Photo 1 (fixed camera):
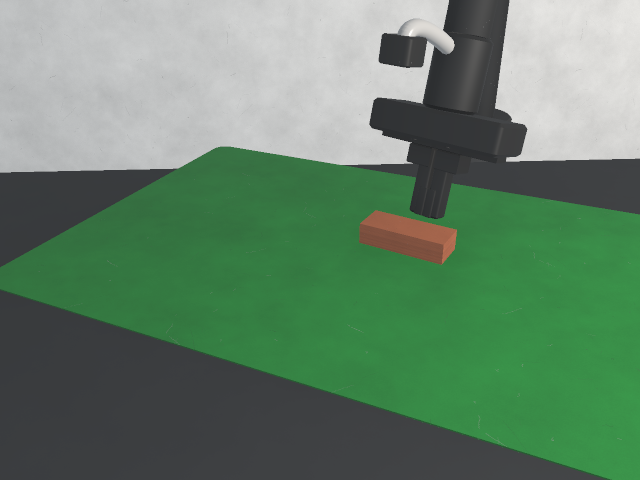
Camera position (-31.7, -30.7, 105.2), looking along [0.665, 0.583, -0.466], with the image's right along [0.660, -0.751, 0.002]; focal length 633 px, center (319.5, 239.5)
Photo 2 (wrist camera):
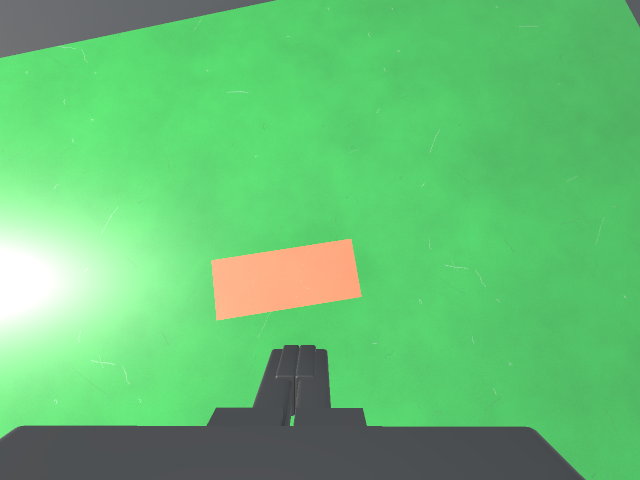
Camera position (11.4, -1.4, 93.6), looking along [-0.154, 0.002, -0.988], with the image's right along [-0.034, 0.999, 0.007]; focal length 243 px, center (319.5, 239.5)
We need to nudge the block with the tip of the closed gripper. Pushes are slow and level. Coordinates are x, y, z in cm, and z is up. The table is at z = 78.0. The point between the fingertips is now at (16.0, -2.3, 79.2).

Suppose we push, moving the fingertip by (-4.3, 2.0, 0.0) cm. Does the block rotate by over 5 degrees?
Yes

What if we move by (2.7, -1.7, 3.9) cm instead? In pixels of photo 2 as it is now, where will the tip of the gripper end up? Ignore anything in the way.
(244, 470)

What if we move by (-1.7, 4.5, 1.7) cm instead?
(387, 340)
